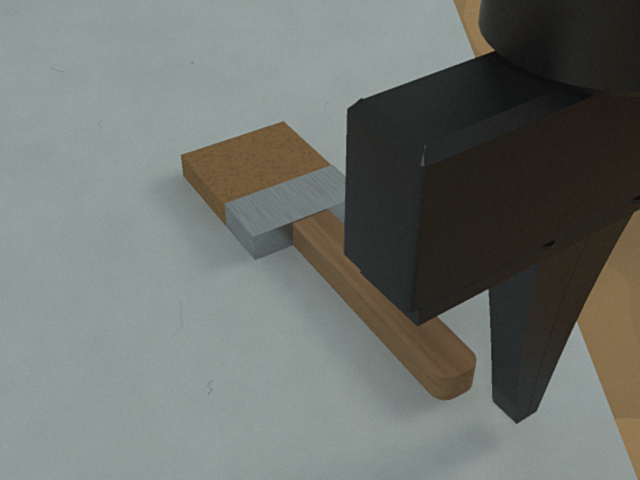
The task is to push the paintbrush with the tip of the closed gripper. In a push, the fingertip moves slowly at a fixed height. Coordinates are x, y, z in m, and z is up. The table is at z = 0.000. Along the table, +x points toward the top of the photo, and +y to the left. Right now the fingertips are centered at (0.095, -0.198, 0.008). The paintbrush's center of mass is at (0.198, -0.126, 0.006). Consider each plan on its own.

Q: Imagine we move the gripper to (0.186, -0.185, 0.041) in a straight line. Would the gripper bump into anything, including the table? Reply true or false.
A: false

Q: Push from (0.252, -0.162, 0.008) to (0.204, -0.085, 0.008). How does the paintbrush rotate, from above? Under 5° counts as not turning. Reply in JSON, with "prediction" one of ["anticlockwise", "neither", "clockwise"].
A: {"prediction": "anticlockwise"}
